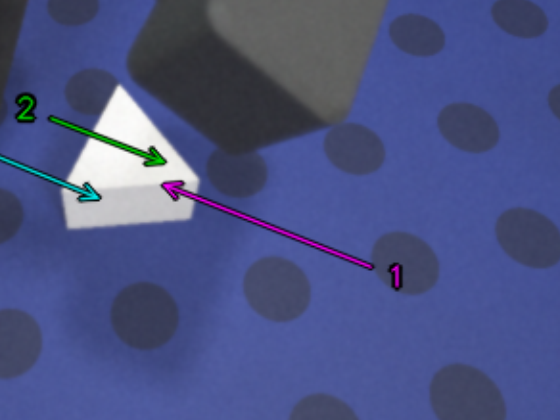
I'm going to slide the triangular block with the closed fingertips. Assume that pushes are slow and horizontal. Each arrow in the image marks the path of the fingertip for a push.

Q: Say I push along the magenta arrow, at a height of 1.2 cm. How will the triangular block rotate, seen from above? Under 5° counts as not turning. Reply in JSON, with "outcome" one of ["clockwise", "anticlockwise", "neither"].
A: {"outcome": "neither"}
